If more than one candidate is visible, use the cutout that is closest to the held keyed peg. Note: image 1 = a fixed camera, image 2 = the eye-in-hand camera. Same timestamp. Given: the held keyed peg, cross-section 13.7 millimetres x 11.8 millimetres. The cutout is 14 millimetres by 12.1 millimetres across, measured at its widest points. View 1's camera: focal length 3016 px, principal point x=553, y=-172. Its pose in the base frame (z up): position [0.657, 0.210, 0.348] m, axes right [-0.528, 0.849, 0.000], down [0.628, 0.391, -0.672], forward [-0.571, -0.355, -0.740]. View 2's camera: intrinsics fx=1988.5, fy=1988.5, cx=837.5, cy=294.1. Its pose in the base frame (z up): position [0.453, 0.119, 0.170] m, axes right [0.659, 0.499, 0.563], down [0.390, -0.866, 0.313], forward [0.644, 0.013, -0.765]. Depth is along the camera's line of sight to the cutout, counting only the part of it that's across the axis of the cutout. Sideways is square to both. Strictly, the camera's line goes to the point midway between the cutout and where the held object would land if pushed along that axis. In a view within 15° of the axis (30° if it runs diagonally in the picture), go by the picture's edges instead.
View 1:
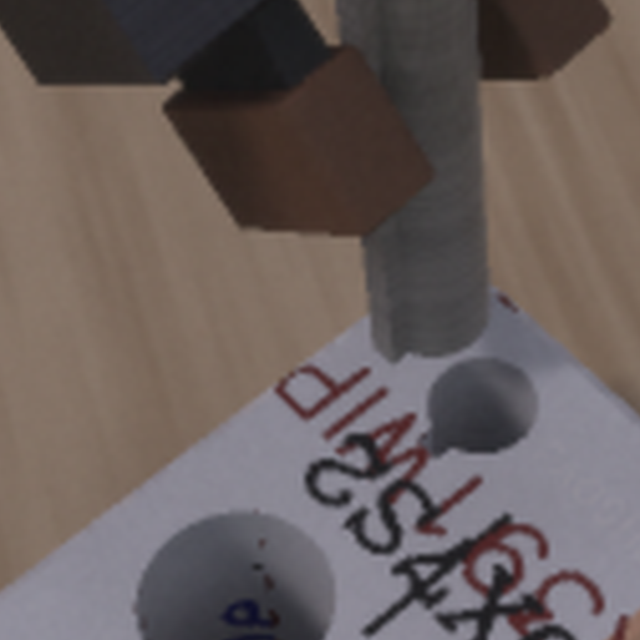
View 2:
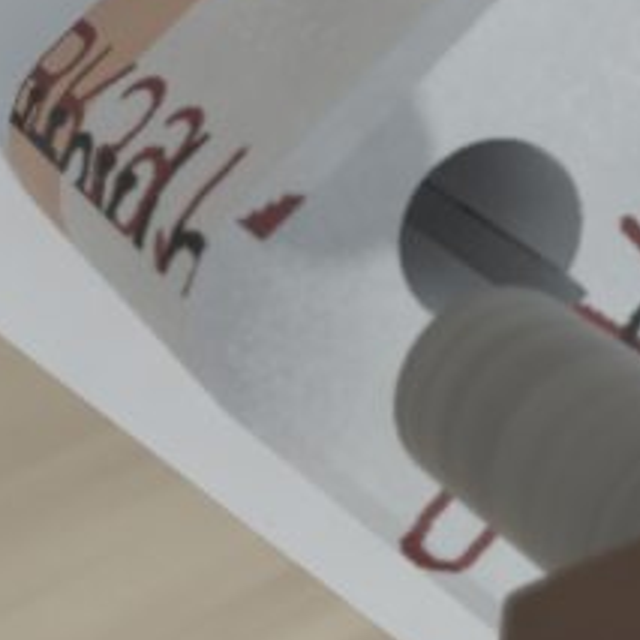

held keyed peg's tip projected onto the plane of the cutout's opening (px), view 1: x=438, y=364
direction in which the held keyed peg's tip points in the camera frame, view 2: [-0.60, -0.31, 0.73]
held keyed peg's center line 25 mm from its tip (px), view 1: x=425, y=185
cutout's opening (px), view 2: x=492, y=234
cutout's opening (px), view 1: x=482, y=405
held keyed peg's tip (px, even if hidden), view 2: x=485, y=382
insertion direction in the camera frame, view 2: [-0.56, -0.31, 0.77]
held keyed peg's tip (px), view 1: x=435, y=312
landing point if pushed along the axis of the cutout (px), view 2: x=411, y=322
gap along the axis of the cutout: 10.3 mm
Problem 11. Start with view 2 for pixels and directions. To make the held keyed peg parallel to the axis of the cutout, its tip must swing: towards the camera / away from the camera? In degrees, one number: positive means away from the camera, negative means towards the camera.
2.5
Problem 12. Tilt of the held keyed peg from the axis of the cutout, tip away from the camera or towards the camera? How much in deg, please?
2.5 deg towards
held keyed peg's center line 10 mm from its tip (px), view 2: x=576, y=449
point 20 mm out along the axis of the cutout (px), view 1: x=479, y=302
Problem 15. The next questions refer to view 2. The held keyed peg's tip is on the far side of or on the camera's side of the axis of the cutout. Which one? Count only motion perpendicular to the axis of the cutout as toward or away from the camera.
camera's side
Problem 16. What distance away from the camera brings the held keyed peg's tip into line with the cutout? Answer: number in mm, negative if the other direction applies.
0.8
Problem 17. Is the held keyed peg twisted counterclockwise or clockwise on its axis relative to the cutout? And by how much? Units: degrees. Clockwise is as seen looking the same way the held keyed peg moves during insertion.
4.8 deg counterclockwise
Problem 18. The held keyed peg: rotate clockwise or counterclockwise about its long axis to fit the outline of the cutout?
clockwise
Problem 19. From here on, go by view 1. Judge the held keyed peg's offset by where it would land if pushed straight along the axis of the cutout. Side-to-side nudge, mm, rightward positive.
4.6 mm
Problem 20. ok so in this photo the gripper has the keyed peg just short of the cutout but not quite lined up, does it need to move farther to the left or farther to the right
farther to the right
